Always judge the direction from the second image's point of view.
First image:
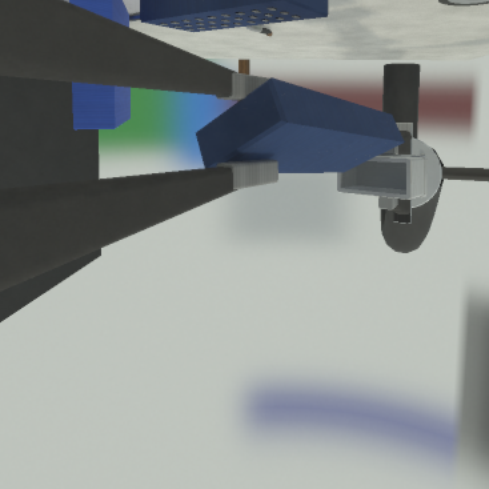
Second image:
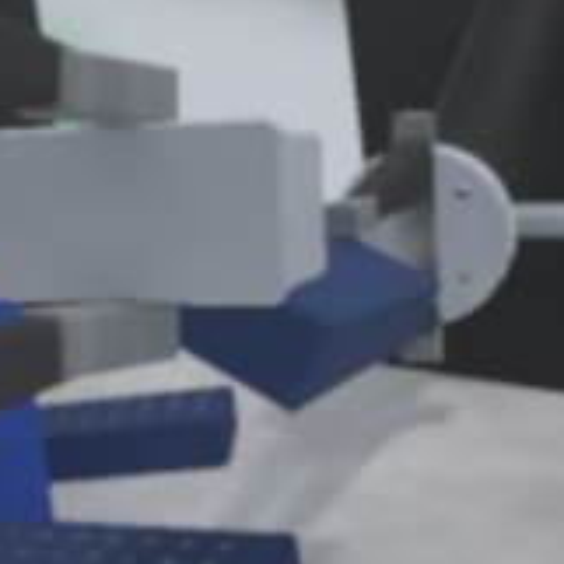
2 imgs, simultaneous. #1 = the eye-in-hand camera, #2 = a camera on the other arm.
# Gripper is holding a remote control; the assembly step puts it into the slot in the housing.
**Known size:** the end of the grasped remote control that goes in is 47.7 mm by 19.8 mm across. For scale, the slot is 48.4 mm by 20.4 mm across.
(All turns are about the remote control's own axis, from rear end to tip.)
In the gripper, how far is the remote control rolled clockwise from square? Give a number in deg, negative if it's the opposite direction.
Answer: 27
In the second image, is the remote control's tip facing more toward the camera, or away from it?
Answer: toward
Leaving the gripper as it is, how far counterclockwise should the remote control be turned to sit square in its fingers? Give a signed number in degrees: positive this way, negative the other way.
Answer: 27
